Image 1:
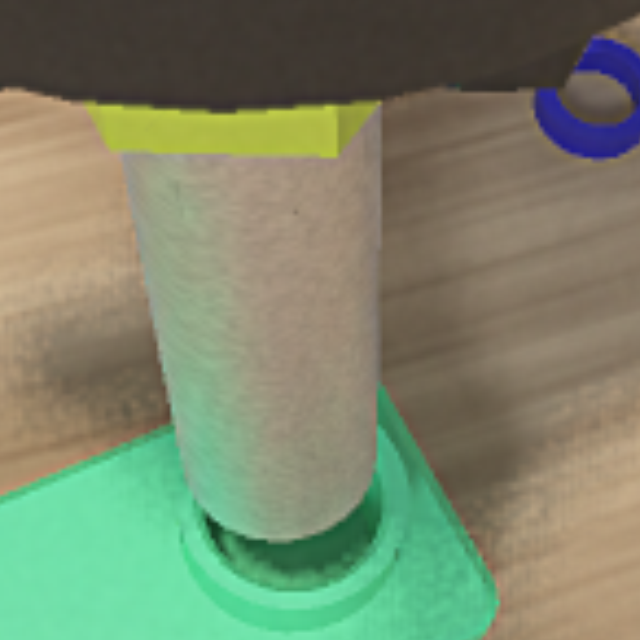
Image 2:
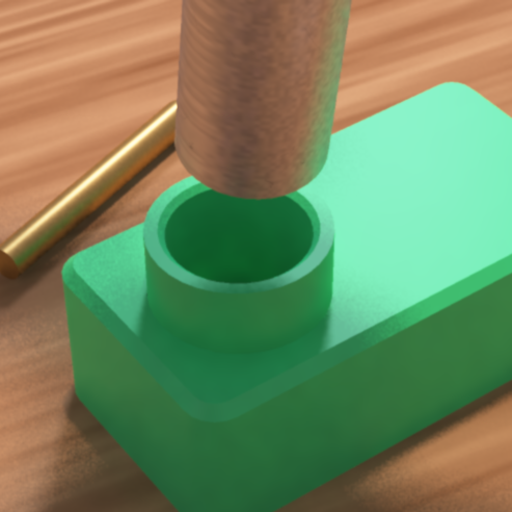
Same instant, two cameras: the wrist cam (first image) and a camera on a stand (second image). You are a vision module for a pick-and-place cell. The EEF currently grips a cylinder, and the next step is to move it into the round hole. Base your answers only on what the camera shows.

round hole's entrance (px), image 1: (293, 497)
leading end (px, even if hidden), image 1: (279, 460)
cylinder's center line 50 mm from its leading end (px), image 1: (258, 227)
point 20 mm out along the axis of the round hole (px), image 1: (298, 446)
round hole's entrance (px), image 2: (238, 227)
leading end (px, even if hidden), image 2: (250, 151)
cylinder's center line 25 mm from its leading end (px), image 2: (263, 25)
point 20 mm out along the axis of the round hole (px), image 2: (237, 126)
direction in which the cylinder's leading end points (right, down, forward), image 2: [-0.05, 0.60, 0.80]
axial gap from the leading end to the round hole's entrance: 15 mm
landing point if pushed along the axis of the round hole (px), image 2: (251, 226)
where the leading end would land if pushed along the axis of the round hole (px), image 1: (277, 497)

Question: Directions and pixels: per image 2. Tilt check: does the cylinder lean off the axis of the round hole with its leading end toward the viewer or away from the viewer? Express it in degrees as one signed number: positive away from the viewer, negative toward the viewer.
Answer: 6.8

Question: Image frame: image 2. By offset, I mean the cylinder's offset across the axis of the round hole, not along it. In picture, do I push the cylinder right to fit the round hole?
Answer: No

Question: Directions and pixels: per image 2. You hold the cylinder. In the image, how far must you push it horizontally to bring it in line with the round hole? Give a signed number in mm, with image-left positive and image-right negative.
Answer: +2 mm

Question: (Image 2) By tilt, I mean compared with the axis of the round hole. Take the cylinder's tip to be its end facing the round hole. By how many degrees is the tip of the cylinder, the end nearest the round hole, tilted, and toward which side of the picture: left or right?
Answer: 4.6° to the left

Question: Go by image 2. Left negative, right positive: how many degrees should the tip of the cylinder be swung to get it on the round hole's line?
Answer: 4.6°

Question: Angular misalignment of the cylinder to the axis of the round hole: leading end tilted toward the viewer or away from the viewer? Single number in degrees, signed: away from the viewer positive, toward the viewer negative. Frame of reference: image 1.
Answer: -7.1

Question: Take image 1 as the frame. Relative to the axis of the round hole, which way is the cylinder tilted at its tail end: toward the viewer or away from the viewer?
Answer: away
